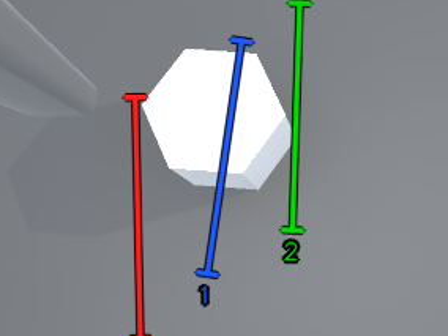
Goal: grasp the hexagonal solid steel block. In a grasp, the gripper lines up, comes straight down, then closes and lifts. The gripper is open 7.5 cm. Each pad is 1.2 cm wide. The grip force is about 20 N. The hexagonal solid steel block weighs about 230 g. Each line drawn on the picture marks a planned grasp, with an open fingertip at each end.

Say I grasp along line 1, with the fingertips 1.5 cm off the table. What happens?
It's held firmly, and lifts cleanly.
